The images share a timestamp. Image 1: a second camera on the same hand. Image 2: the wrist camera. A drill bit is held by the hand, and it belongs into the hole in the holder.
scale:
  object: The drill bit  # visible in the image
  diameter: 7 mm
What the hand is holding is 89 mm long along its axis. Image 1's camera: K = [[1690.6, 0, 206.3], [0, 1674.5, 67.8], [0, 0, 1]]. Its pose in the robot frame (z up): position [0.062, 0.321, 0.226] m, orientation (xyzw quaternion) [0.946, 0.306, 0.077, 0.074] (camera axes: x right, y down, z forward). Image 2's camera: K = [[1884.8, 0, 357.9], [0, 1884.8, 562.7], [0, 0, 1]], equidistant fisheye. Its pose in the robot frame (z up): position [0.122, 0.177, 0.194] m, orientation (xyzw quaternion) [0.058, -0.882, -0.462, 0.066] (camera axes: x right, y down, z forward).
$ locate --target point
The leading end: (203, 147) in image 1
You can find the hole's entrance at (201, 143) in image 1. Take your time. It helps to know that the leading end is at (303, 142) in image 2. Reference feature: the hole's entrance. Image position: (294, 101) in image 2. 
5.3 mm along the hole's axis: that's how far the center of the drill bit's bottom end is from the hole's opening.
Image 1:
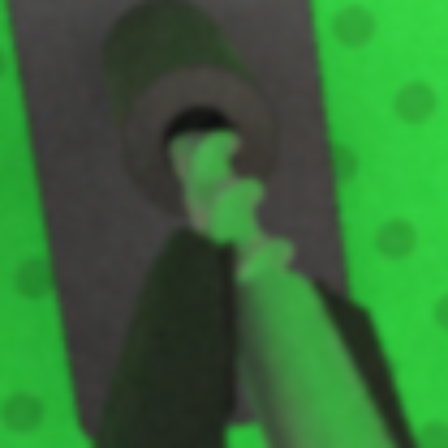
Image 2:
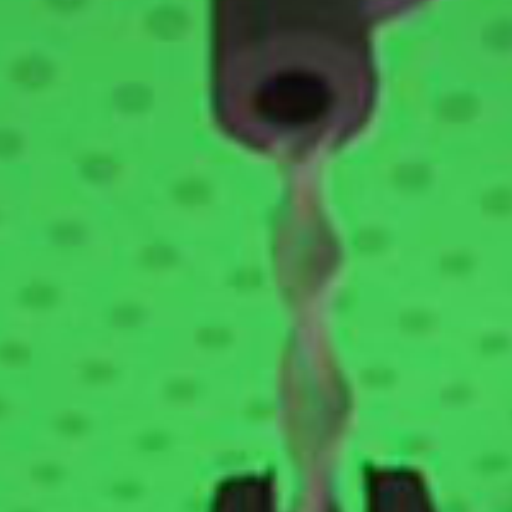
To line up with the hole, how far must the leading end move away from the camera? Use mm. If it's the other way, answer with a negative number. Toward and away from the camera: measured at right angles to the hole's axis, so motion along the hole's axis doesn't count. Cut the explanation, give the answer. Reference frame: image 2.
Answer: -0.7
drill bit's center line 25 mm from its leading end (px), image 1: (233, 218)
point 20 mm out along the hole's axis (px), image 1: (222, 192)
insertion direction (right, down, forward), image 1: [-0.10, -0.19, 0.98]
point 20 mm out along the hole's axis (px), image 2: (303, 246)
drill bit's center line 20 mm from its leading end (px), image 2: (310, 292)
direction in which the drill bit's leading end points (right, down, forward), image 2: [-0.05, -0.82, 0.58]
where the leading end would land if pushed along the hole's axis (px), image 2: (300, 105)
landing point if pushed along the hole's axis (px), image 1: (198, 135)
